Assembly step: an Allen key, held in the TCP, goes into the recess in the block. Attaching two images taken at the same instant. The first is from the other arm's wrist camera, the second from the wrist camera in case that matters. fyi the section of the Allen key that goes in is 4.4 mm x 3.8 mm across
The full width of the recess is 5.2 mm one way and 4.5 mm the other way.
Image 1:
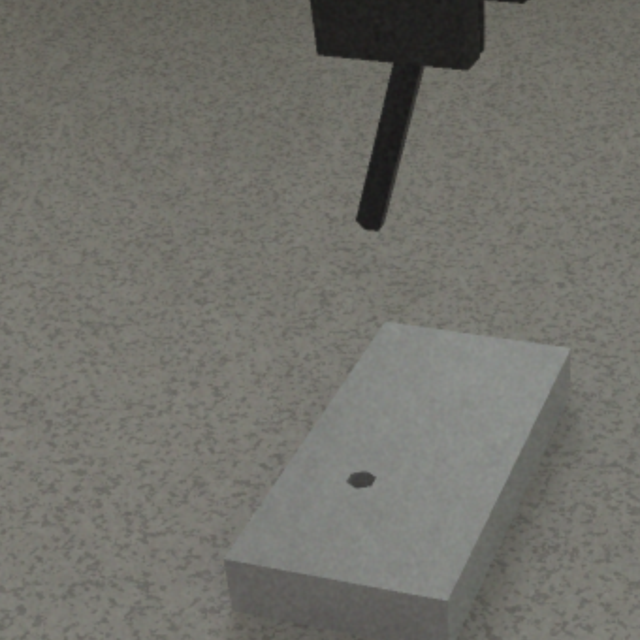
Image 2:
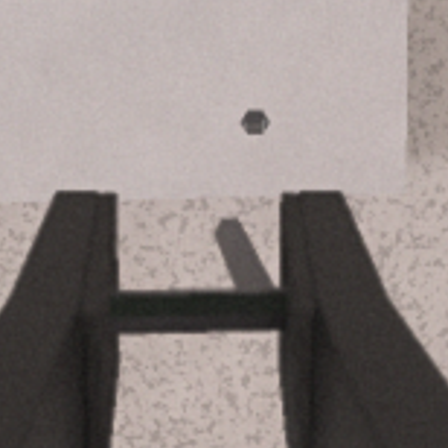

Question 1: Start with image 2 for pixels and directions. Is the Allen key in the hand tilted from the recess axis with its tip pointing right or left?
left
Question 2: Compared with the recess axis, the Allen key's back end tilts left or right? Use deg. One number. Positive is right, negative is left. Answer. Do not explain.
+5
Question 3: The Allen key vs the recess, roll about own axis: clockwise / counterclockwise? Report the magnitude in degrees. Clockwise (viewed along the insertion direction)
clockwise, 1°
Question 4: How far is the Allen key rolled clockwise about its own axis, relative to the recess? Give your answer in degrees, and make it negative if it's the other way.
+1
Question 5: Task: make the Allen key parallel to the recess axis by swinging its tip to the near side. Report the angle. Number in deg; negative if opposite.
+18
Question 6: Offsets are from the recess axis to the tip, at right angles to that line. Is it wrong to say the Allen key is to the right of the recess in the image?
Yes
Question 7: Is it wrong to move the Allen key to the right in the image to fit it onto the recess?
No
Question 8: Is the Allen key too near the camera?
Yes
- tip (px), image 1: [369, 223]
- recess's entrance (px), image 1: [361, 479]
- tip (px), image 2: [229, 232]
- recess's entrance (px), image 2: [255, 122]
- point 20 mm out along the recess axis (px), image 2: [260, 174]
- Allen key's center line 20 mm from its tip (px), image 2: [243, 261]
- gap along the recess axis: 43 mm
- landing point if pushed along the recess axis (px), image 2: [223, 109]
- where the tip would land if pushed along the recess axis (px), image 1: [386, 464]
